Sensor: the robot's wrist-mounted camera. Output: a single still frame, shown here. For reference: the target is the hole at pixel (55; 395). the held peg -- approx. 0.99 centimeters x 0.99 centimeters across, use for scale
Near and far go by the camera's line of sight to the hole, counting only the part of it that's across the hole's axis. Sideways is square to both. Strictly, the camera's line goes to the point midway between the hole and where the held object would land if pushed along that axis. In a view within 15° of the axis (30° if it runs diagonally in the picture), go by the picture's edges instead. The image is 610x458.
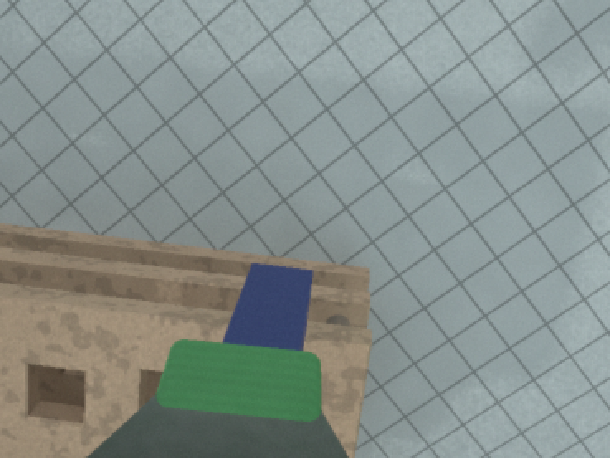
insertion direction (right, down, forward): [0.10, -0.34, 0.94]
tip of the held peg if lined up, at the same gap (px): (51, 399)
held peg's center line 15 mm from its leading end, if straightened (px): (271, 326)
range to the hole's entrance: 16.2 cm
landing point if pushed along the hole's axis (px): (281, 291)

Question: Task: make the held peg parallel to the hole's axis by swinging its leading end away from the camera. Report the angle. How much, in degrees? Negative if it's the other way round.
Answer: 3

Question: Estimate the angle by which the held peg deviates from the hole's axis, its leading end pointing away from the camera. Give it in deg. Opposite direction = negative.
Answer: -3
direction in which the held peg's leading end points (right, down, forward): [0.11, -0.38, 0.92]
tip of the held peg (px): (279, 294)

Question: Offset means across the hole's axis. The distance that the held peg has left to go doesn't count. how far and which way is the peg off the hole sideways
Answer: 24.2 mm right

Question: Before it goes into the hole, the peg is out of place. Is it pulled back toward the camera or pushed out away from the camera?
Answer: Pulled back

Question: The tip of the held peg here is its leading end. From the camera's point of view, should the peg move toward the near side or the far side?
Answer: Toward the far side.
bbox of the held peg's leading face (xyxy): [247, 262, 313, 326]
